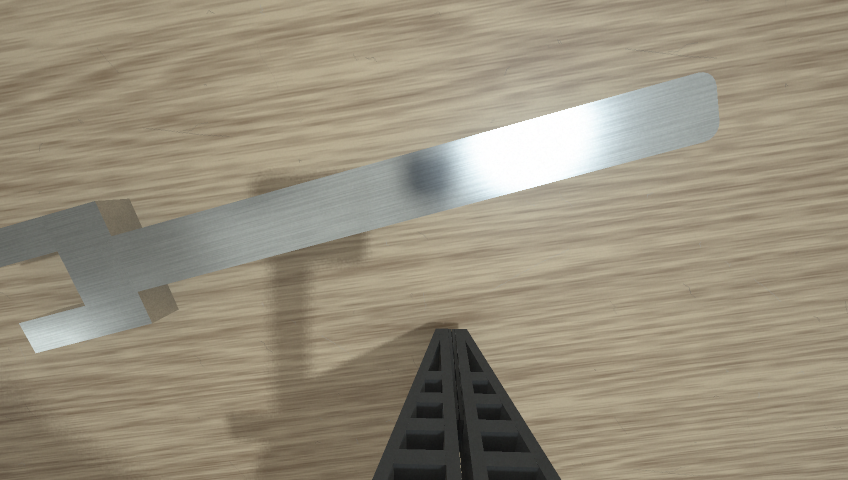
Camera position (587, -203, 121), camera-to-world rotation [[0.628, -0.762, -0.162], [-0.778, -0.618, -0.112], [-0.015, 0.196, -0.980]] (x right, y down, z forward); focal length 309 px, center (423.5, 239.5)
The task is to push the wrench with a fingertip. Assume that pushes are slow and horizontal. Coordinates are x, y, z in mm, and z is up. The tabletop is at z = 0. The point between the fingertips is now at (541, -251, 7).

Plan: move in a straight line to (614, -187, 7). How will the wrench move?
It slides, and turns counterclockwise by about 20° (seen from above).

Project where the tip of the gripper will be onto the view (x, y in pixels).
(442, 85)

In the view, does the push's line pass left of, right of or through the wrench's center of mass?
Right of it
